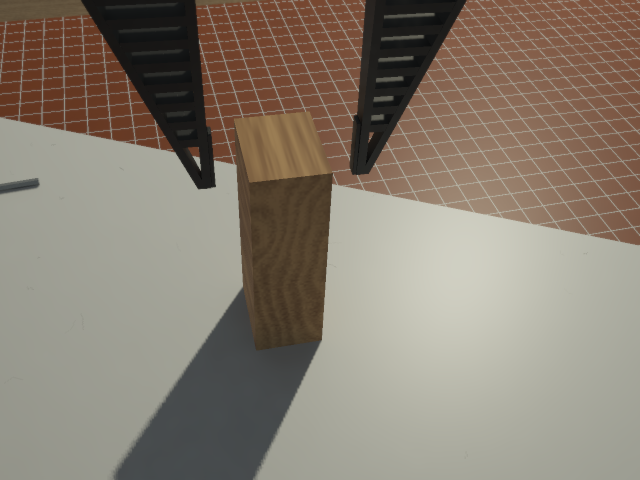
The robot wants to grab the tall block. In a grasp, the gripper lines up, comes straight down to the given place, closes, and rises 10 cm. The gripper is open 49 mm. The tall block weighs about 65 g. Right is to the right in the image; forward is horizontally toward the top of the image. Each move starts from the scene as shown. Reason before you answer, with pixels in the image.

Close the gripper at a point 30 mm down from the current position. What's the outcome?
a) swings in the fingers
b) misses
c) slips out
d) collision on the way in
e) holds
Open fingertips: [220, 243] and [345, 230]
Their height above the table: 60 mm
Way in: clear.
The fingers overlap it by 35 mm from their tips.
Width at the pads: 29 mm
Once gripped, the pads press on it head-on.
Weight: about 65 g
Center of mass: [281, 238], 13 mm horizontally from the middle of where it's gripped
The pads can hold that.
Answer: e

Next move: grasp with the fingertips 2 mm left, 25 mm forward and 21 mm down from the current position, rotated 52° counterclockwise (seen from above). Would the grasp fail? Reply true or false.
Open fingertips: [248, 214] and [308, 147]
Their height above the table: 69 mm
Way in: a finger hits the tall block at [244, 162].
Answer: true

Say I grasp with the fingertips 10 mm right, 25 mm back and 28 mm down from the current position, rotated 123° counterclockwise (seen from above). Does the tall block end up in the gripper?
Open fingertips: [265, 246] and [359, 321]
Their height above the table: 62 mm
Way in: a finger hits the tall block at [257, 180].
Answer: No

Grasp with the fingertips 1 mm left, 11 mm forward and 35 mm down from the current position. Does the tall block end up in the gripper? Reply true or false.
Open fingertips: [222, 234] and [342, 222]
Their height above the table: 55 mm
Way in: clear.
The fingers overlap it by 40 mm from their tips.
Width at the pads: 29 mm
Once gripped, the pads press on it head-on.
Weight: about 65 g
Center of mass: [281, 238], 3 mm horizontally from the middle of where it's gripped
The pads can hold that.
Answer: true

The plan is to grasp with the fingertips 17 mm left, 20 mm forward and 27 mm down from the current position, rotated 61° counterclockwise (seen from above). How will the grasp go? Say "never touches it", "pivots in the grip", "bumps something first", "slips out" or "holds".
Open fingertips: [219, 236] and [265, 161]
Their height above the table: 63 mm
Way in: clear.
The fingers overlap it by 32 mm from their tips.
They meet a corner or a slope.
That's too steep for friction to hold.
Answer: slips out
